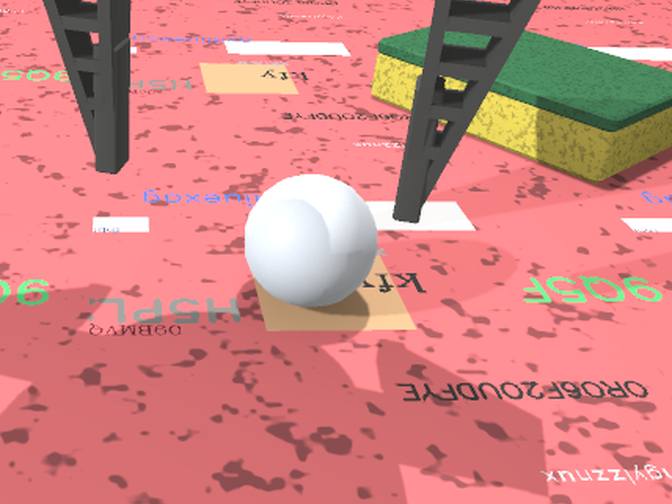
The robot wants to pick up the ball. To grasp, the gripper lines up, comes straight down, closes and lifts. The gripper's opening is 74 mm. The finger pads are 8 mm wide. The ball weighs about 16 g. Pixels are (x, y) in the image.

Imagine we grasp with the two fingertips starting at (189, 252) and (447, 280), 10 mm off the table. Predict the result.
It's held firmly, and lifts cleanly.
